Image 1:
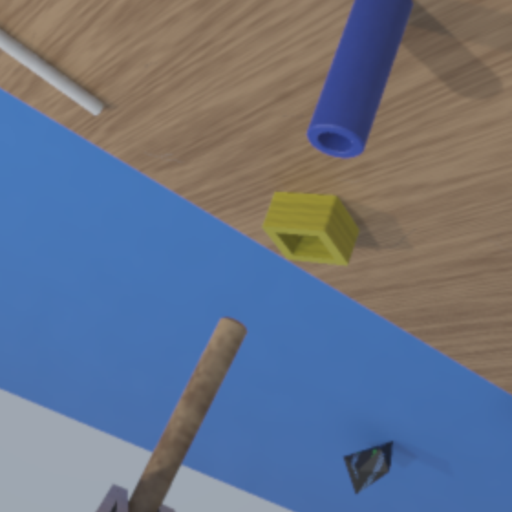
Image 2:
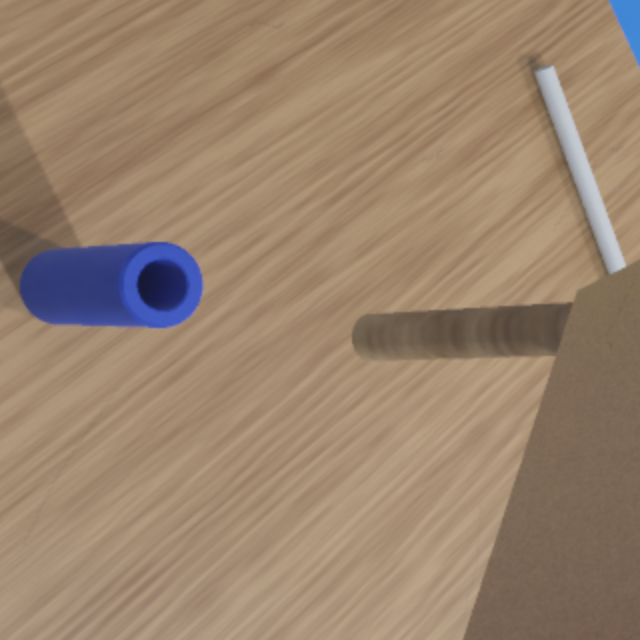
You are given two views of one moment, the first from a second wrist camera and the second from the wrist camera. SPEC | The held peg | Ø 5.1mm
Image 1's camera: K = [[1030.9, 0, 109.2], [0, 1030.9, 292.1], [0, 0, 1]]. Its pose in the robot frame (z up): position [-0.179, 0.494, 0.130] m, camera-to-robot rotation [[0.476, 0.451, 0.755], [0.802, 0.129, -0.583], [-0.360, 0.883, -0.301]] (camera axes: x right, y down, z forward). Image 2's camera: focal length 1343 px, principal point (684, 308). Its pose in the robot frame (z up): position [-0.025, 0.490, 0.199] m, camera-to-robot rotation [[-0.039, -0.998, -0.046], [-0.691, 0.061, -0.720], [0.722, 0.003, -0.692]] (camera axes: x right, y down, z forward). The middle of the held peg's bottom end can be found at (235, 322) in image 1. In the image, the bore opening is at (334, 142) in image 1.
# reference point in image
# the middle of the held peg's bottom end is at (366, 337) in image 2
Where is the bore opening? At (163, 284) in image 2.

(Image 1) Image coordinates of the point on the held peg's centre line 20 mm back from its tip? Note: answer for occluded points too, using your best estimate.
(183, 426)
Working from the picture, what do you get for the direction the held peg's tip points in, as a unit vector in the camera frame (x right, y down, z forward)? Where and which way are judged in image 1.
[0.46, -0.87, 0.18]
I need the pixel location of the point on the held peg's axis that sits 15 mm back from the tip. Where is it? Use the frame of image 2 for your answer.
(466, 333)
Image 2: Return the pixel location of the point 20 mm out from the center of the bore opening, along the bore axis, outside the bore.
(240, 283)
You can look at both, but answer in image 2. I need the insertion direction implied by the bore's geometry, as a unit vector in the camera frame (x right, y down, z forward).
[-0.72, 0.00, 0.69]
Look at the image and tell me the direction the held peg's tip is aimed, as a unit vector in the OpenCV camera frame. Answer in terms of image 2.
[-0.82, 0.04, 0.58]
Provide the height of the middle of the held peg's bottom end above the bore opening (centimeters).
4.08 cm
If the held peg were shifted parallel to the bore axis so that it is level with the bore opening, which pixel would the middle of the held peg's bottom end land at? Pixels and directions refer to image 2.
(190, 331)
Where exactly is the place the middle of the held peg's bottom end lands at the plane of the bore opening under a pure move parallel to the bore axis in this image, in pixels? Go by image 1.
(307, 122)
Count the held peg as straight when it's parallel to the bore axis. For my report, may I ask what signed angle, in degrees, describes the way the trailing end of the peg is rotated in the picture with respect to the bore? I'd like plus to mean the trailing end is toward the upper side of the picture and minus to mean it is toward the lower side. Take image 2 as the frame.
+3°
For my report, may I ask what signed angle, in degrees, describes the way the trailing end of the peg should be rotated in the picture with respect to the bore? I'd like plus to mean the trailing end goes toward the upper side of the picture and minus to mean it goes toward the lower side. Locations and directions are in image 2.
-3°
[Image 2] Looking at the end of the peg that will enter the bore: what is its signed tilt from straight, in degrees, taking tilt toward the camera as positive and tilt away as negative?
9°
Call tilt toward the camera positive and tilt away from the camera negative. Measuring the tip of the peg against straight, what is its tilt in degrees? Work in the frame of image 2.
+9°
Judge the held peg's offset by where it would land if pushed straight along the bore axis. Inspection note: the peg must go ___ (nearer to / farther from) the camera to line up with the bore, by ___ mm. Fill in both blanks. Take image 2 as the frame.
Nearer to, 3.6 mm
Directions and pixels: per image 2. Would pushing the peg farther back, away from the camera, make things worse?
Yes
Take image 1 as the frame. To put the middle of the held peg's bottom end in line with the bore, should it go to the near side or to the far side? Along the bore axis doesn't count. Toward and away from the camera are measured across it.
Far side
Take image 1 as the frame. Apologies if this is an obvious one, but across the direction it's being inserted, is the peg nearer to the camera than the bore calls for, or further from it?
nearer
